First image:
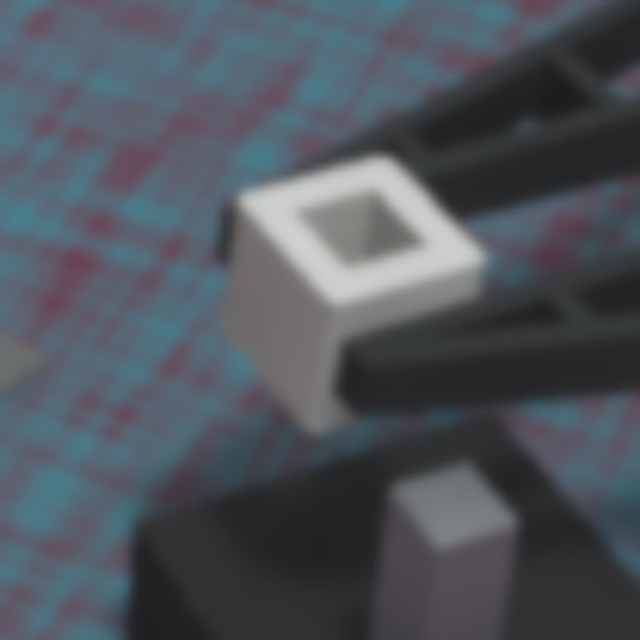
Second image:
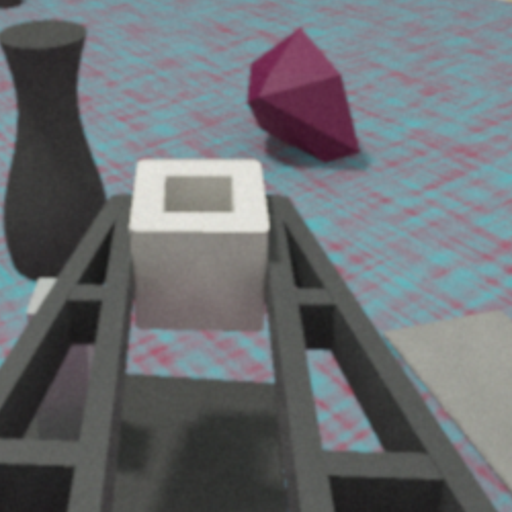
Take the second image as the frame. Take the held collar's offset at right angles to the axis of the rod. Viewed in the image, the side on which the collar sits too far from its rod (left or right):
Right

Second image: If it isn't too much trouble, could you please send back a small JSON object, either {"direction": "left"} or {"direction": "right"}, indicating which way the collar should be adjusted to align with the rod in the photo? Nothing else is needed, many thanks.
{"direction": "left"}

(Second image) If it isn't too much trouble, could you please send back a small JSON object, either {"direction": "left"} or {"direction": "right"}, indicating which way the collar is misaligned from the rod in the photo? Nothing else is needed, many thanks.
{"direction": "right"}

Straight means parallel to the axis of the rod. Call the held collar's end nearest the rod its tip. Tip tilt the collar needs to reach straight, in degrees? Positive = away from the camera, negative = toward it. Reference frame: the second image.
-2.6°

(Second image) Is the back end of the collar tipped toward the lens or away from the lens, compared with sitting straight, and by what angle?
Toward the lens, 2.6°

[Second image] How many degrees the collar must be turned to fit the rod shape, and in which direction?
2.5° clockwise

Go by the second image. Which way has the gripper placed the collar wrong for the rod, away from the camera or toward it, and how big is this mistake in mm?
Toward the camera, 2.4 mm.

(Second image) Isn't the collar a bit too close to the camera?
Yes
